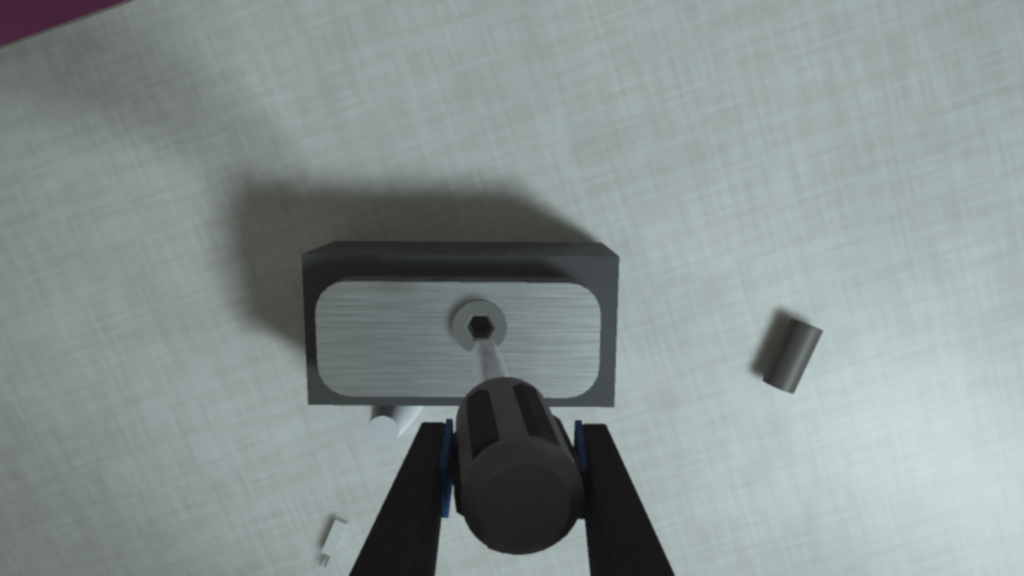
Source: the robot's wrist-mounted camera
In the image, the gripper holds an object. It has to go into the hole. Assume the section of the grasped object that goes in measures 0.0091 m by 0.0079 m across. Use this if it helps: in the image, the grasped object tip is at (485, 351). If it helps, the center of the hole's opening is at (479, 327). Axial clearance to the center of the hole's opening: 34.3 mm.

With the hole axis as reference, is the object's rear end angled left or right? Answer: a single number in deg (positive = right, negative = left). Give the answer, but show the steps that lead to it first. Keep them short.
Tip at (485, 351)
50 mm back along its center line: (499, 407)
If it were straight, that would be at (477, 404)
The difference has a component of 22.3 px right
At about 4.13 px/mm, that's 22.3 / 4.13 = 5.4 mm
Its rear end leans asin(5.4 / 50) = 6° that way, so its tip points left
=> 6
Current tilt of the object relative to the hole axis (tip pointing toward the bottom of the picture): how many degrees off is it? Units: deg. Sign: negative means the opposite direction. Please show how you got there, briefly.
Tip at (485, 351)
50 mm back along its center line: (499, 407)
If it were straight, that would be at (477, 404)
The difference has a component of 2.5 px toward the bottom of the picture
At about 3.96 px/mm, that's 2.5 / 3.96 = 0.6 mm
Its rear end leans asin(0.6 / 50) = 1° that way, so its tip points toward the top of the picture
=> -1
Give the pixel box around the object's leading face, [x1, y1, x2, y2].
[473, 340, 496, 362]
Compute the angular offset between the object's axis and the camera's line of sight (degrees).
16
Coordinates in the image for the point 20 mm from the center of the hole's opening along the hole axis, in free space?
(476, 340)
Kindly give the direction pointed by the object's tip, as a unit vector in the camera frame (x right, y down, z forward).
[-0.11, -0.18, 0.98]
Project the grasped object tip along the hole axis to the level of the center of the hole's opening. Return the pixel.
(488, 327)
